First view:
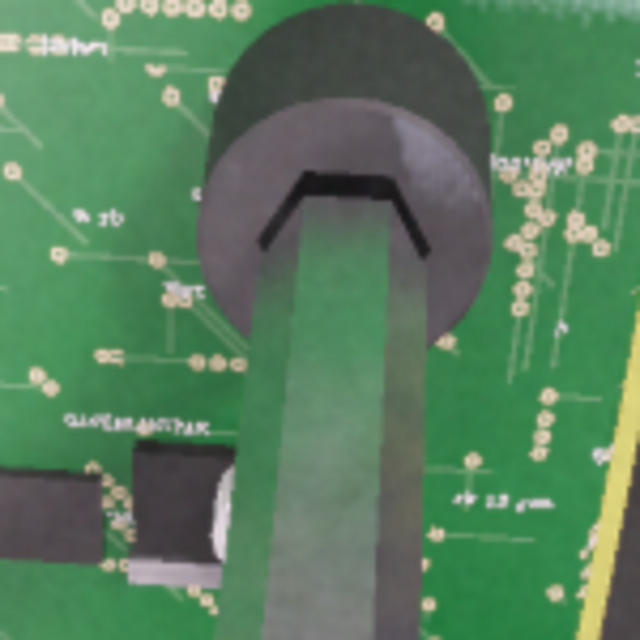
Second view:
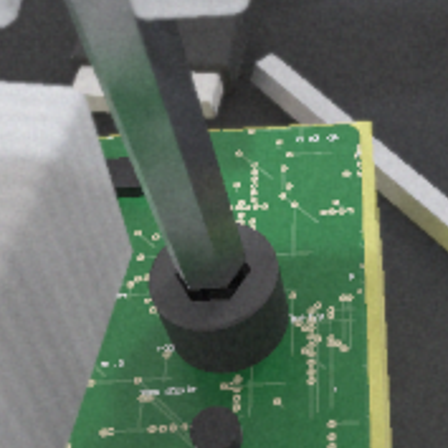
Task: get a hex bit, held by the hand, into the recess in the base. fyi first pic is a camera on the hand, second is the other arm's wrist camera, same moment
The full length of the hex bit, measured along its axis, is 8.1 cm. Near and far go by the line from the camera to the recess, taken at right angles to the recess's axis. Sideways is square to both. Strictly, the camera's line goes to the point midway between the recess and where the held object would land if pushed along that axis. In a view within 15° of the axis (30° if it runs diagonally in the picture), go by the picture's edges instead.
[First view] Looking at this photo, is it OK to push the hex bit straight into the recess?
Yes. It's lined up and straight, so slide it straight in.

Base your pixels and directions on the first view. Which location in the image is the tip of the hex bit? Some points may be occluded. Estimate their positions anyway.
(343, 260)

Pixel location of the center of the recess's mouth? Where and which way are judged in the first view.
(343, 245)

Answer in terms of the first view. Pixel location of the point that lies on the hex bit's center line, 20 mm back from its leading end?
(329, 466)

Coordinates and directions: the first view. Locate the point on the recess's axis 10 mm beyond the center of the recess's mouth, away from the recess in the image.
(337, 338)

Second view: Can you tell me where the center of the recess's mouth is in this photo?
(213, 271)

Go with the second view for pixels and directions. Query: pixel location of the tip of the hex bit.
(210, 263)

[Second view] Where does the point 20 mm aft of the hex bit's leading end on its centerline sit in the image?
(178, 171)

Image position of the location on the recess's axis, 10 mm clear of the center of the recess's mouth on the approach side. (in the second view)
(198, 229)

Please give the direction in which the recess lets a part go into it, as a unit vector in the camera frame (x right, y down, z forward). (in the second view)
[0.01, 0.60, 0.80]

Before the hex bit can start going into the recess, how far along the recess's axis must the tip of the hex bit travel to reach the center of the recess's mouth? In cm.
0.19 cm

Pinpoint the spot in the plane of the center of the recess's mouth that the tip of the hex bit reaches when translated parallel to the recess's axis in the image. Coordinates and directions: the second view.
(213, 271)

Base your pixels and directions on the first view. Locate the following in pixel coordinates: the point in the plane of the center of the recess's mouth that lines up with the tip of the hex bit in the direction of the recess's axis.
(344, 243)
